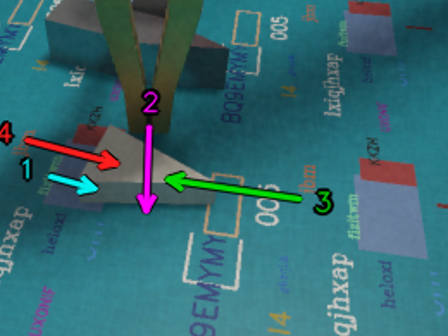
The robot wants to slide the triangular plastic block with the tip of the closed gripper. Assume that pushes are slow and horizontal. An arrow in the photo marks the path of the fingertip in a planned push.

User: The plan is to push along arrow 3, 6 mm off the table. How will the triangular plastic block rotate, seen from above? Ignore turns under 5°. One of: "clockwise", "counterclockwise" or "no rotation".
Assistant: clockwise
